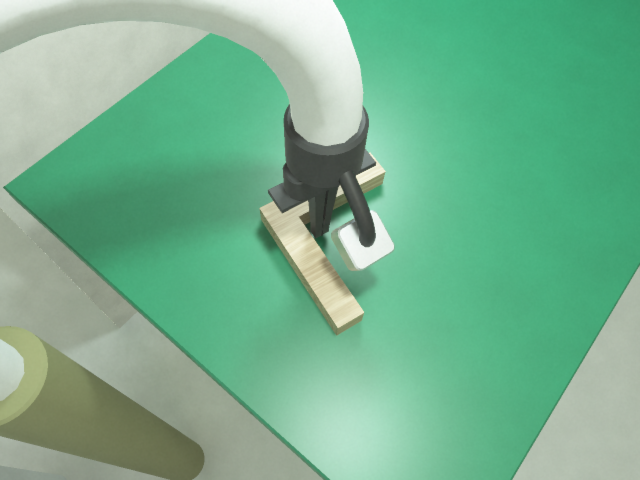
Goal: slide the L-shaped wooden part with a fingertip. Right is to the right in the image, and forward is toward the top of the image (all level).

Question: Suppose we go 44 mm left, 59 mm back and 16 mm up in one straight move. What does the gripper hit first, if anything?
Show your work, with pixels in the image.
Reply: Path of the gripper's tip: [319, 232] to [274, 278]
Height above the table: 6 mm to 22 mm
After 7 mm, a finger hits the L-shaped wooden part at [311, 236].
Answer: The L-shaped wooden part
